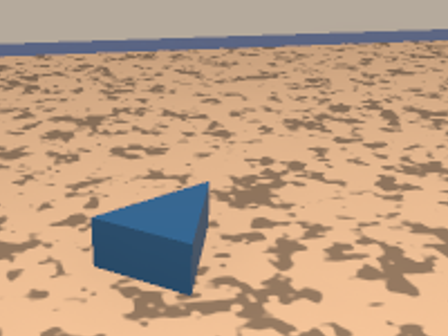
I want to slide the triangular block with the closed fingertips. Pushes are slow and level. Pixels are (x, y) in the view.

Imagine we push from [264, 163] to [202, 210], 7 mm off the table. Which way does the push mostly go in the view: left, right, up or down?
left

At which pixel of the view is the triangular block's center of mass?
[165, 236]

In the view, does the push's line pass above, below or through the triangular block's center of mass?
Through it

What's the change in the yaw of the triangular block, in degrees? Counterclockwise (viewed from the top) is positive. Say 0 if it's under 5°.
0
